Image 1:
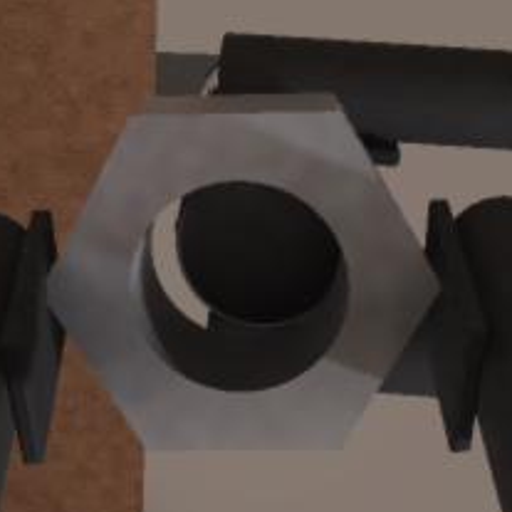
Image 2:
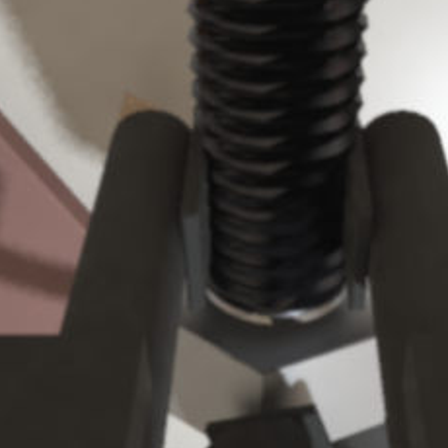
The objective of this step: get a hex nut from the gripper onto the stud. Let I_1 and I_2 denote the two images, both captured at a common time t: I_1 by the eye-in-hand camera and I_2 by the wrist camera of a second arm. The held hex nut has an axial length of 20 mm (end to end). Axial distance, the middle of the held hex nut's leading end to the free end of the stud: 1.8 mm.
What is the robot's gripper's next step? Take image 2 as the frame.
Swing the hex nut's tail end 2 degrees to the right and 2 degrees nearer to the camera, pivoting on its leading end. Shift the hex nut 2.4 mm nearer to the camera. Then slide it straight on.
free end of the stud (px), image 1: (264, 245)
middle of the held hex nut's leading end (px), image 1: (246, 246)
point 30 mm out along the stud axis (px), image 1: (270, 321)
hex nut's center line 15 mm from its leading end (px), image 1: (241, 276)
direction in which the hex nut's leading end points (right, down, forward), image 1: [0.04, -0.29, 0.96]
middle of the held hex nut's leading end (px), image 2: (275, 271)
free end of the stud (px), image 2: (276, 271)
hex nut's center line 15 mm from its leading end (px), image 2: (271, 339)
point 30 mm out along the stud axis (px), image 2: (275, 408)
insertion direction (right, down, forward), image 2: [0.01, -0.84, -0.54]
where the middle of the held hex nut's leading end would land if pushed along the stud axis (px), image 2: (275, 262)
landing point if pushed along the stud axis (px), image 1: (246, 243)
